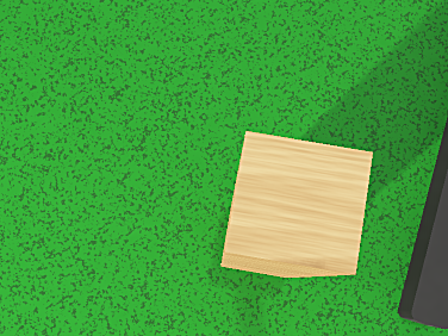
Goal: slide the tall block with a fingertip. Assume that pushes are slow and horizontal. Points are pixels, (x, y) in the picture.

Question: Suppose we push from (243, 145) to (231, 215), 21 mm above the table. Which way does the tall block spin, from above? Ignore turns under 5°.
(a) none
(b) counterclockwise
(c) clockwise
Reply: b

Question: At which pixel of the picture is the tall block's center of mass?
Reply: (272, 227)
